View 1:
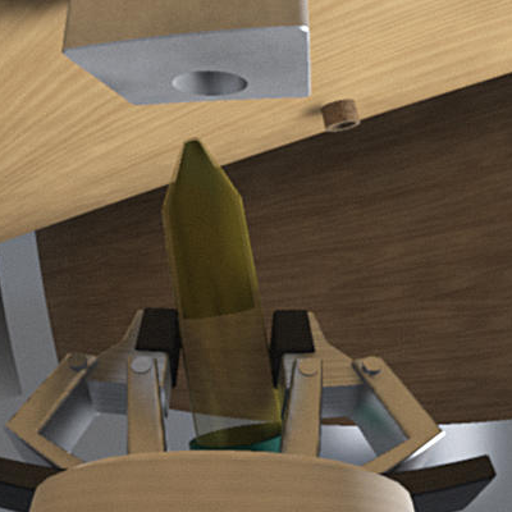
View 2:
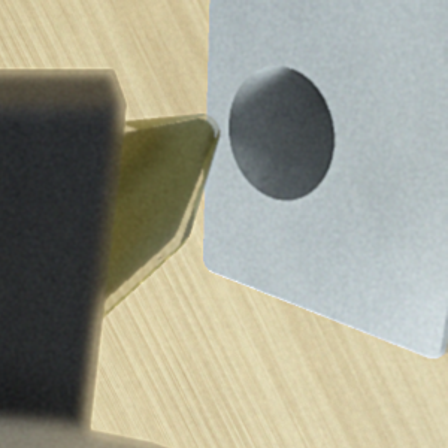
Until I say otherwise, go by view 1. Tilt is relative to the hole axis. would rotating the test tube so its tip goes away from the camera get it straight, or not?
no

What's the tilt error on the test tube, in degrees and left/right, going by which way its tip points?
9° left

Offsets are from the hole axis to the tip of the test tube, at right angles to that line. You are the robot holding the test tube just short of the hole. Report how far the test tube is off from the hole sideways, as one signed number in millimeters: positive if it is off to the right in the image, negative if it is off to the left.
-5.1 mm
